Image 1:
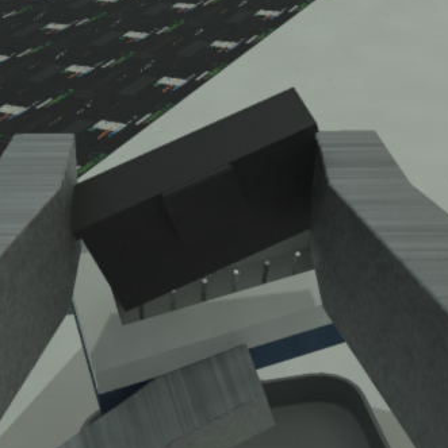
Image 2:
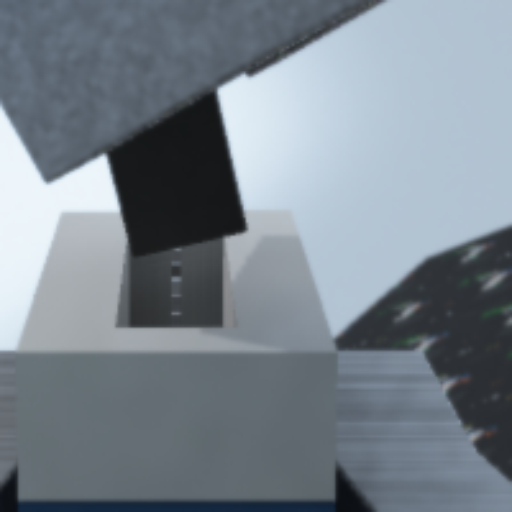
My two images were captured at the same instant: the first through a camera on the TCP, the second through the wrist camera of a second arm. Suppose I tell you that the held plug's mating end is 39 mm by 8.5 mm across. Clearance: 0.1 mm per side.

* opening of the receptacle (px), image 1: (220, 272)
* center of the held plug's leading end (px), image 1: (223, 246)
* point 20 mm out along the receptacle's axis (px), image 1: (226, 218)
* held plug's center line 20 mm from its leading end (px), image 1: (192, 175)
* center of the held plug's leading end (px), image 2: (175, 146)
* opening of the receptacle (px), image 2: (176, 269)
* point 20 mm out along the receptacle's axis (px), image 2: (175, 25)
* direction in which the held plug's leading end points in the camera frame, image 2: [0.23, 0.88, 0.42]
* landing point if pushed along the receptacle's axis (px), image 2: (176, 269)
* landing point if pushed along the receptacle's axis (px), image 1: (220, 272)
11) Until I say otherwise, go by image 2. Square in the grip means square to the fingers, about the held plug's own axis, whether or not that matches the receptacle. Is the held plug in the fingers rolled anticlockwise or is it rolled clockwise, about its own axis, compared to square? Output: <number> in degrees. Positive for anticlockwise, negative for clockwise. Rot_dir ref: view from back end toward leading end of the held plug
19
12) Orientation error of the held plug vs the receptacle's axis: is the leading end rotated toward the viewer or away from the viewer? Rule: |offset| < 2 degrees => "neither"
away
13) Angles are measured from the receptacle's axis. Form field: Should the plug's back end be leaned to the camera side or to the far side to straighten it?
The back end should be leaned 14° to the far side.
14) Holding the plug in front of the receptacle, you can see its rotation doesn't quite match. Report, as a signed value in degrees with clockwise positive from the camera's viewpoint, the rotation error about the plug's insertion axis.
-2 degrees
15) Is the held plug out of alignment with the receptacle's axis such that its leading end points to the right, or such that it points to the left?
right
